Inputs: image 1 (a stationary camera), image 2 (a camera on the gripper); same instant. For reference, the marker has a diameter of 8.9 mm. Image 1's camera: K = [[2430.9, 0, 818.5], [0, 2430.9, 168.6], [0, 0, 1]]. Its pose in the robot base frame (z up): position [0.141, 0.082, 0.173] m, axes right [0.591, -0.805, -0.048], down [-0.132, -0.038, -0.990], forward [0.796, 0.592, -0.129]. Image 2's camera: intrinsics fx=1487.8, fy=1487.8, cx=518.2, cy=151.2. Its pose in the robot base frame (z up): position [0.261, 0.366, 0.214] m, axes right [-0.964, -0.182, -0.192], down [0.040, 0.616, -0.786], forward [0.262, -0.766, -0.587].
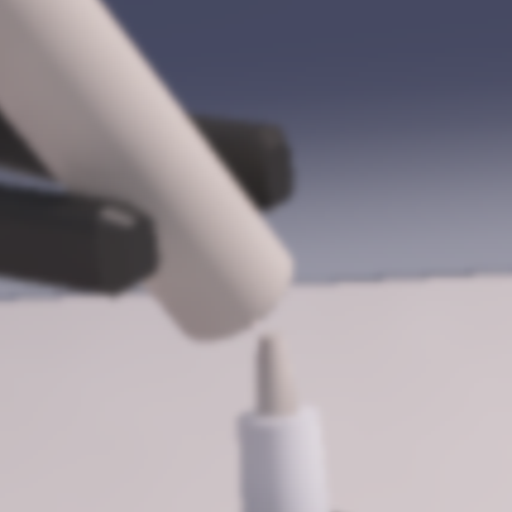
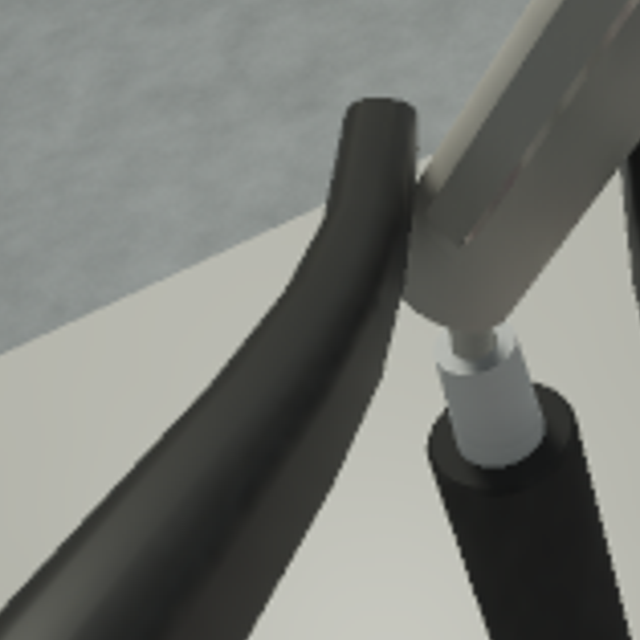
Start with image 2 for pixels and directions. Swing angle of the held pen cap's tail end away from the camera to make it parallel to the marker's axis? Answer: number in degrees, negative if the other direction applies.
+15
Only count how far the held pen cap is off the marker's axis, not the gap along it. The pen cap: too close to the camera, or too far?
Too close
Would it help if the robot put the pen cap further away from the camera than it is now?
Yes
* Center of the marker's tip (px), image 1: [271, 334]
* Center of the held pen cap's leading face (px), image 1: [236, 295]
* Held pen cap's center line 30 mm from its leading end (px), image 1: [72, 84]
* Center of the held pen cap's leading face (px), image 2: [446, 273]
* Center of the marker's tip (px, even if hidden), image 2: [455, 279]
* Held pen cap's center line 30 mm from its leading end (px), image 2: [616, 26]
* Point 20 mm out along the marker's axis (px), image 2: [403, 101]
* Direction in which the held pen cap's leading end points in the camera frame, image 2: [-0.45, 0.67, 0.59]
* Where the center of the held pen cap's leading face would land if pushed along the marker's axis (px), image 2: [456, 307]
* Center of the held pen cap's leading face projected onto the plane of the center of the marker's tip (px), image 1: [239, 333]
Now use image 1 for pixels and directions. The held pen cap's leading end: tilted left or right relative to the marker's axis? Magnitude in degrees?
Right, 26 degrees
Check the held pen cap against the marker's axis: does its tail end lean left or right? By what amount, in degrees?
Left, 26 degrees
